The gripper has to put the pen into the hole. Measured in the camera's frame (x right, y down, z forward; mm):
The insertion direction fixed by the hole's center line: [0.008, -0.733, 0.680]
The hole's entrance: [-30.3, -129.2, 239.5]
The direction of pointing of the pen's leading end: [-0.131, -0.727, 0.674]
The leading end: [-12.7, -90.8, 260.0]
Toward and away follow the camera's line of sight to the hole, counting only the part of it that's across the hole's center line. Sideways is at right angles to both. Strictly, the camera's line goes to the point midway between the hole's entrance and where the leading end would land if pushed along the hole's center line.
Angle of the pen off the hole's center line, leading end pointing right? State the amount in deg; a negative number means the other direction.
-8
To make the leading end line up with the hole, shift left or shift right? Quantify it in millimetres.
26.0 mm left
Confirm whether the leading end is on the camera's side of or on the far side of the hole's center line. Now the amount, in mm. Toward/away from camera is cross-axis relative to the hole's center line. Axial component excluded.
36.5 mm to the far side
